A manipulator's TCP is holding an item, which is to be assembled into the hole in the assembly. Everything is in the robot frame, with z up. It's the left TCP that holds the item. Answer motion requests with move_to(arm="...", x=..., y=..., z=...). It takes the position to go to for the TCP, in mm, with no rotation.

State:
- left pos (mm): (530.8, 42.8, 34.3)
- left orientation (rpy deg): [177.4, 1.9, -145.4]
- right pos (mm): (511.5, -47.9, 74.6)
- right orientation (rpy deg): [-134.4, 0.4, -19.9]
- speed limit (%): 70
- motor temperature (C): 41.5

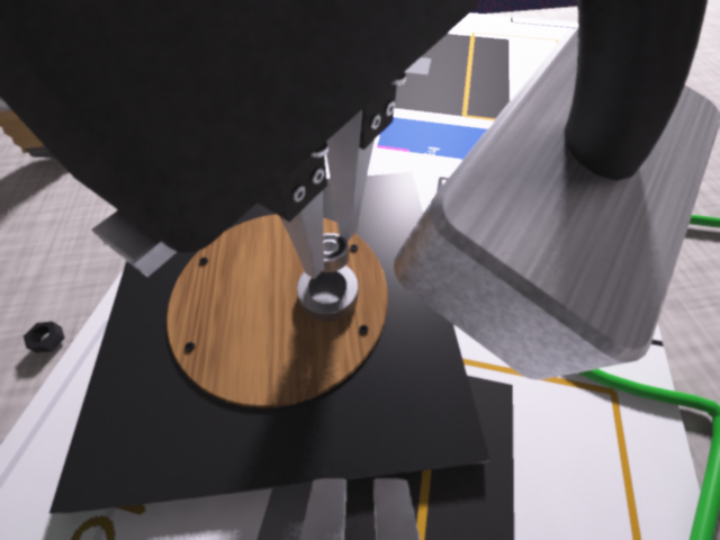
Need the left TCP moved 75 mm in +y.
move_to(arm="left", x=530.8, y=117.8, z=34.3)
